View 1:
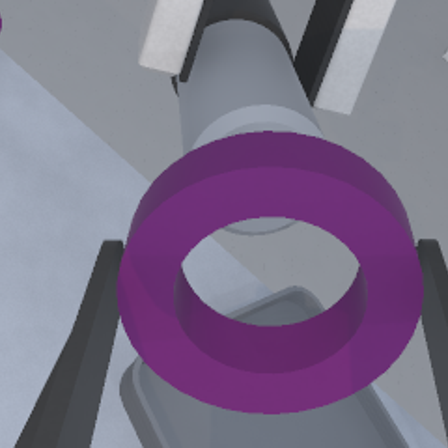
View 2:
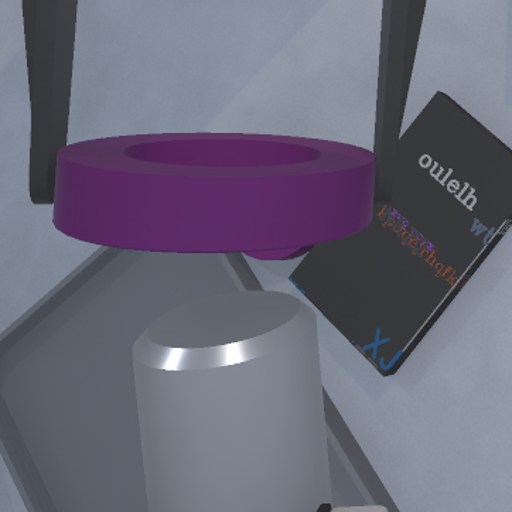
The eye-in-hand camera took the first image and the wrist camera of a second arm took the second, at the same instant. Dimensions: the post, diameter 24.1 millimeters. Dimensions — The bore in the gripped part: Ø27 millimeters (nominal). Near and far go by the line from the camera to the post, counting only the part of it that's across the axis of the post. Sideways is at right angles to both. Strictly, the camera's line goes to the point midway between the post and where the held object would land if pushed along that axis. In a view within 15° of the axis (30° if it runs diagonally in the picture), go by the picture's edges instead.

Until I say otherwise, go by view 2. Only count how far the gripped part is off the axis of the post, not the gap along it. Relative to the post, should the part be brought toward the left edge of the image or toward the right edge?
It should be brought toward the left edge.
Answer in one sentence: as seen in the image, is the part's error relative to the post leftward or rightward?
Its error is rightward.
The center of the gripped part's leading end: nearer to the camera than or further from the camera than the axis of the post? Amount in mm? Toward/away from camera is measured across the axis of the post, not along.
further, 5.5 mm
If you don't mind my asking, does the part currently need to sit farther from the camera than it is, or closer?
closer
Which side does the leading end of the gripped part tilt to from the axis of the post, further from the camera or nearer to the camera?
nearer
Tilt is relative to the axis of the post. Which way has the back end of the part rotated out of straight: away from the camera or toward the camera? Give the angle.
Away from the camera, 2°
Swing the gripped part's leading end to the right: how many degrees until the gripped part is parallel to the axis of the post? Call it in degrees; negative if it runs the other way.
9
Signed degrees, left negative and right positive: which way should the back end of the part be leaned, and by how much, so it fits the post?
-9°
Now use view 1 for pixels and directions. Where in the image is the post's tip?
(260, 178)
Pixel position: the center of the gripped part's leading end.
(270, 254)
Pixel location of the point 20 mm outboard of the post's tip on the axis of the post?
(279, 250)
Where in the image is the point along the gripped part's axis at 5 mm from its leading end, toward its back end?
(270, 277)
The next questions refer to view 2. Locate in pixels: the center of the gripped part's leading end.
(221, 217)
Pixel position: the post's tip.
(225, 317)
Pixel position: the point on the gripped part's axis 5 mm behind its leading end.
(223, 182)
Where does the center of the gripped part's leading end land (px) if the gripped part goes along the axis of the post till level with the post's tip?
(229, 303)
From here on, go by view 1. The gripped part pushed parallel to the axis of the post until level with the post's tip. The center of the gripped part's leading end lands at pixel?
(259, 208)
